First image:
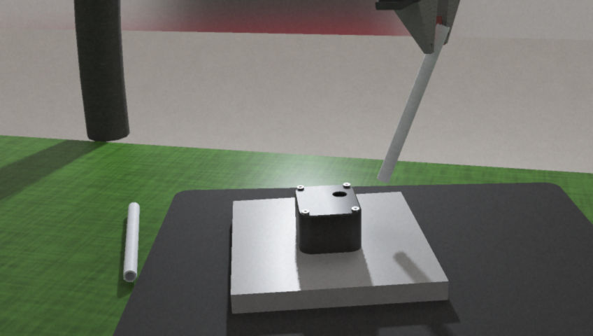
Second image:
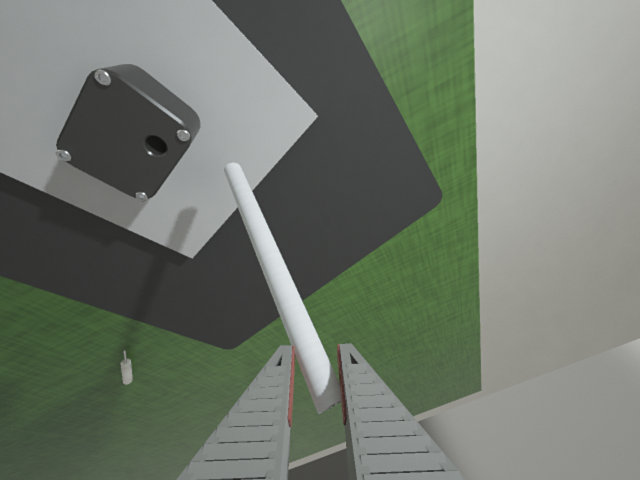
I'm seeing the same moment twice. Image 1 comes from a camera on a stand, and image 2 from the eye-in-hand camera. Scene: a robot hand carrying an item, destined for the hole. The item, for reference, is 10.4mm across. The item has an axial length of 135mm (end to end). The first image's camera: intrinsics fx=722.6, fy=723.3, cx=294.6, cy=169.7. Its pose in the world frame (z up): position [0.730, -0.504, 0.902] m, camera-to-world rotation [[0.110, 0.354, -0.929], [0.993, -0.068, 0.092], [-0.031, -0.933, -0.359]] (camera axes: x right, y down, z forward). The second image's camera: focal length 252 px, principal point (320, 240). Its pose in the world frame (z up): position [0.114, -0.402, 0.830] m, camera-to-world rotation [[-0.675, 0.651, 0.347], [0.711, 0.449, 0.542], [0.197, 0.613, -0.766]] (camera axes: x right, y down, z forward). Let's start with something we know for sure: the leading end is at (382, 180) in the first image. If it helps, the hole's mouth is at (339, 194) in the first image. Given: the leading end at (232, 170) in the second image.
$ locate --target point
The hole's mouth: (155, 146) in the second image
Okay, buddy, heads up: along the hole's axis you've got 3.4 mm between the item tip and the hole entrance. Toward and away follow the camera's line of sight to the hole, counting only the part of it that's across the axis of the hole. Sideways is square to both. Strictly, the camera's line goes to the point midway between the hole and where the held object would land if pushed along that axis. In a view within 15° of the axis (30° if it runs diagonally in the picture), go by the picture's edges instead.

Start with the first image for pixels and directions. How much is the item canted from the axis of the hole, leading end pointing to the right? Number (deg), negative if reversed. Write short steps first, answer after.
Leading end at (382, 180)
50 mm back along its center line: (404, 125)
If it were straight, that would be at (383, 123)
The difference has a component of 20.9 px to the right
At about 1.23 px/mm, that's 20.9 / 1.23 = 17.0 mm
Its rear end leans asin(17.0 / 50) = 20° that way, so its leading end points to the left
=> -20
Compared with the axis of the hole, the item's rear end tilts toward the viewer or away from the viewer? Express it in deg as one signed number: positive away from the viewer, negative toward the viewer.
4
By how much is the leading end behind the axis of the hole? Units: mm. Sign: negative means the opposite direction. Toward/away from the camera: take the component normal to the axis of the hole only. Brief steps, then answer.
The first image: leading end at (382, 180), hole at (339, 194)
The second image: leading end at (232, 170), hole at (155, 146)
Let g be the gap along the axis, d the offset away from the first image's camera, and s the offset to the right in the first image
s ≈ 35.7 mm
In the first image it looks 11.6 mm out along the axis: 0.92 g + 0.39 d - 0.01 s = 11.6
In the second image it looks -17.9 mm out along the axis: 0.44 g - 0.9 d + 0.03 s = -17.9
Solving: g = 3.4 mm, d = 22.7 mm
=> 22.7
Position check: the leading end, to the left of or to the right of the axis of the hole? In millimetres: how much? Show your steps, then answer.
Leading end at (382, 180), hole at (339, 194)
Gap along the axis ≈ 3.4 mm
Pushed straight in, it lands at (382, 183)
Its miss has a component of 43.2 px to the right
Scale that way ≈ 1.21 px/mm
Offset = 43.2 / 1.21 = 35.7 mm
=> Right, 35.7 mm
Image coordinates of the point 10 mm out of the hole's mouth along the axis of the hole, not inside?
(339, 182)
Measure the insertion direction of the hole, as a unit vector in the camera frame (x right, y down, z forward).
[0.03, 0.93, 0.36]
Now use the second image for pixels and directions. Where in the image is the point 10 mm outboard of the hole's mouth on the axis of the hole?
(149, 152)
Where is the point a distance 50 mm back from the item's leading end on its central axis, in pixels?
(256, 226)
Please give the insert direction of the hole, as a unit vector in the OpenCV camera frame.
[-0.20, -0.61, 0.77]
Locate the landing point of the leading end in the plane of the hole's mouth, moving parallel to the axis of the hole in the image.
(233, 167)
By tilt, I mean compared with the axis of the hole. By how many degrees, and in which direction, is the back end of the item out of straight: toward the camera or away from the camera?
2°, away from the camera
